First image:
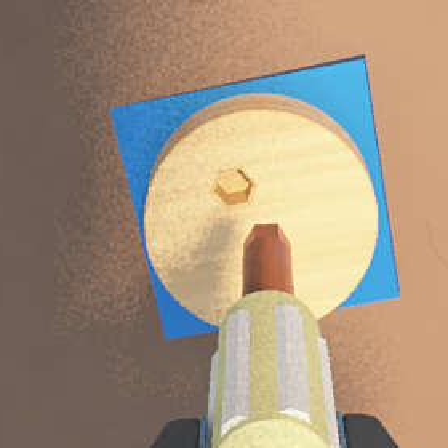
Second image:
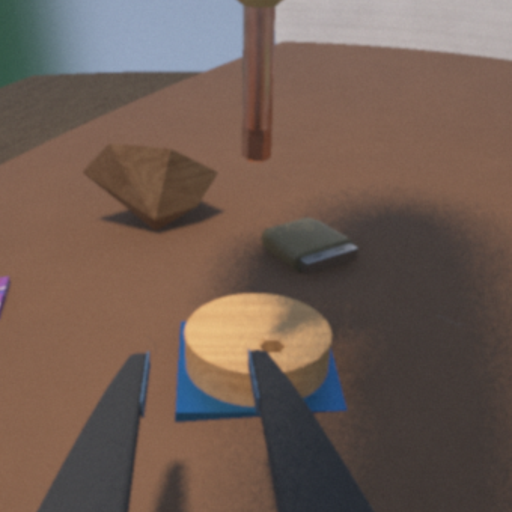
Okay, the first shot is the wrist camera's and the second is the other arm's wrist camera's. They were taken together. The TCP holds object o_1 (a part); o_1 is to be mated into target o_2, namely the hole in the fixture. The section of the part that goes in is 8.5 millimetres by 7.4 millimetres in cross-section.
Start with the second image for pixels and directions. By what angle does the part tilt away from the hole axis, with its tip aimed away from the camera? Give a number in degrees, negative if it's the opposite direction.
3
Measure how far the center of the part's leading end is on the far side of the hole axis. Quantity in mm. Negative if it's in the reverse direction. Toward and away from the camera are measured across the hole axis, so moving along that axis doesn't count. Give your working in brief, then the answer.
The second image: tip at (256,157), hole at (272,344)
The first image: tip at (266,242), hole at (233,189)
Let g be the gap along the axis, d the offset away from the second image's camera, and s the offset to the right in the second image
s ≈ -7.1 mm
In the second image it looks 53.9 mm out along the axis: 0.83 g + 0.55 d + 0.01 s = 53.9
In the first image it looks 9.5 mm out along the axis: 0.31 g + 0.95 d + 0.09 s = 9.5
Solving: g = 73.9 mm, d = -13.5 mm
Answer: -13.5
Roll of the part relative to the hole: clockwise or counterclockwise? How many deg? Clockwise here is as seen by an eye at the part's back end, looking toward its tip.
clockwise, 9°
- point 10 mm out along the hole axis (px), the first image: (233,203)
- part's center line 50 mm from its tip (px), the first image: (269,343)
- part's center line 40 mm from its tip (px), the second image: (259,23)
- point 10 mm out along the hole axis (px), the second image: (273,320)
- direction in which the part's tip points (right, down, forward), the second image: [0.02, 0.76, 0.65]
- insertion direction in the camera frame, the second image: [0.02, 0.80, 0.60]
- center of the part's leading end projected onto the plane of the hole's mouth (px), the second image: (251,365)
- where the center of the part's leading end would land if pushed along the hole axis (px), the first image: (258,128)
